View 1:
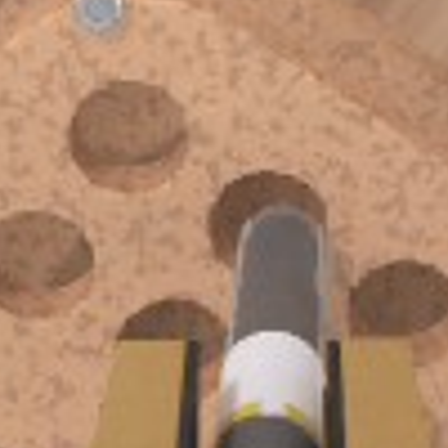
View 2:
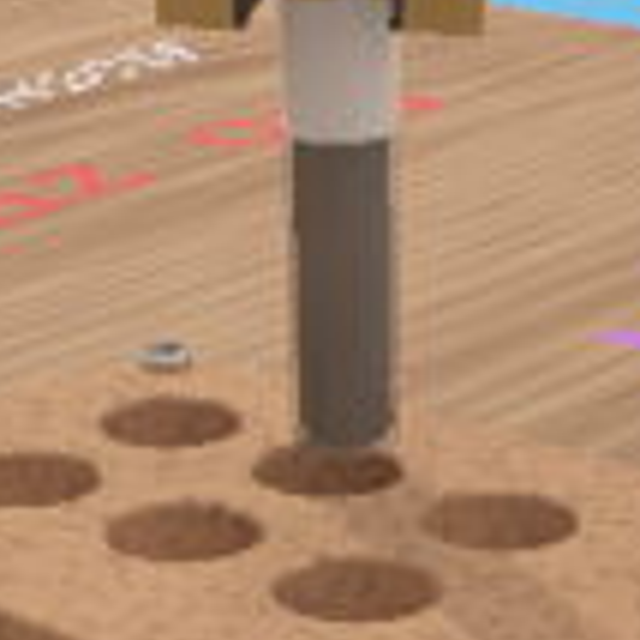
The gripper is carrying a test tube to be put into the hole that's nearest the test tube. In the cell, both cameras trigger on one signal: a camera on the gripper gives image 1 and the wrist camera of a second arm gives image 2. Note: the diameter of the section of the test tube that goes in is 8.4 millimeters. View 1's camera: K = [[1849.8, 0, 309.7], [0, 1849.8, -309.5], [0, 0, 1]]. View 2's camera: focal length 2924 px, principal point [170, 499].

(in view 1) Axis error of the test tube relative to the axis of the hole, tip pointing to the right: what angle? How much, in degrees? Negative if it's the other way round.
1.2
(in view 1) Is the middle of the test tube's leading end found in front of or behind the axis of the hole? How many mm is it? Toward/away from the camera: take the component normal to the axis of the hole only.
0.0 mm
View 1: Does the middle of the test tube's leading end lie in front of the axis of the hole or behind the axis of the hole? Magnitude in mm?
0.0 mm
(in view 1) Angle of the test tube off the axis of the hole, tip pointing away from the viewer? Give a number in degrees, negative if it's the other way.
0.8
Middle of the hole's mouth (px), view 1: [267, 229]
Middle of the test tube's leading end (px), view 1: [282, 241]
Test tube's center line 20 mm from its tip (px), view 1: [274, 351]
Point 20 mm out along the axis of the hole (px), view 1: [262, 339]
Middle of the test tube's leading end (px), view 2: [346, 442]
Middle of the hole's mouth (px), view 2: [327, 468]
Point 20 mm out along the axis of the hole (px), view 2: [326, 214]
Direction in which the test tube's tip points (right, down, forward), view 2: [0.04, 0.94, 0.35]
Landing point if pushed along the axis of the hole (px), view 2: [346, 469]
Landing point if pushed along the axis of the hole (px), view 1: [283, 230]
